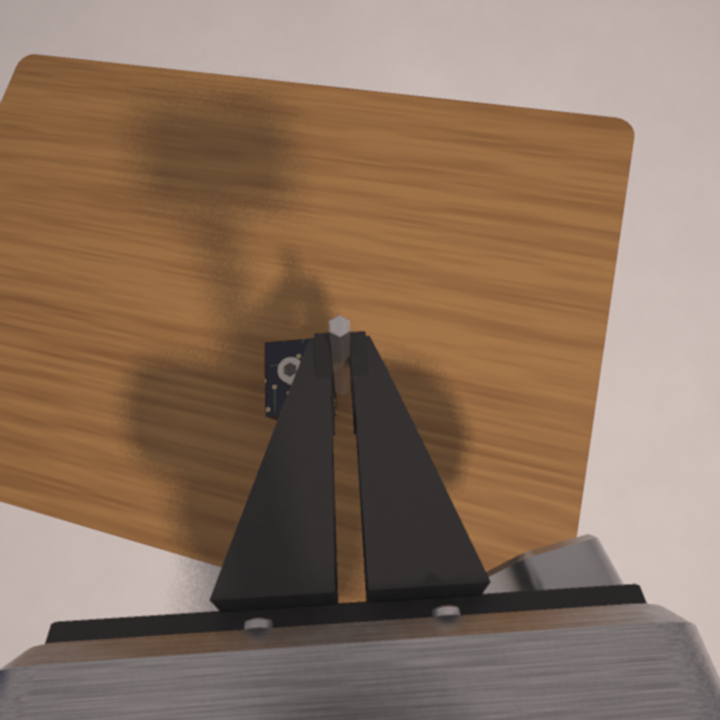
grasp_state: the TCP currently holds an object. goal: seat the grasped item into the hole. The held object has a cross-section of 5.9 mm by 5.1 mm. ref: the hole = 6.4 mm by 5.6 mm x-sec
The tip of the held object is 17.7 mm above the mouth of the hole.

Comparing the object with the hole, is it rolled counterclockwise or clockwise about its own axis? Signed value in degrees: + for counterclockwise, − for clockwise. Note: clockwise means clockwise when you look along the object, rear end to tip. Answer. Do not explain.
0
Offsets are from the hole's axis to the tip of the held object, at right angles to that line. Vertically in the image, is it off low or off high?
Low
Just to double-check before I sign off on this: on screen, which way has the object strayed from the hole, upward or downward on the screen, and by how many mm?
Downward, 11.3 mm
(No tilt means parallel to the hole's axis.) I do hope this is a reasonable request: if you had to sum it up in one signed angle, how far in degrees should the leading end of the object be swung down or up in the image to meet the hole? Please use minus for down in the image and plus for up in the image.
+5°
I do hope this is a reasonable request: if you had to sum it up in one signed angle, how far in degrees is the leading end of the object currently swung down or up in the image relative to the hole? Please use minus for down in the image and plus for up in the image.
-5°
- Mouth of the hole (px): [290, 369]
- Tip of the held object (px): [342, 387]
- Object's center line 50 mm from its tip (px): [340, 343]
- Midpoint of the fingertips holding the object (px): [340, 344]
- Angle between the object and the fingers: 68°
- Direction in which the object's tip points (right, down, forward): [-0.02, 0.30, 0.95]
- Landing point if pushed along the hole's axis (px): [349, 394]
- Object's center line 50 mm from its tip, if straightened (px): [313, 358]
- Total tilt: 10°
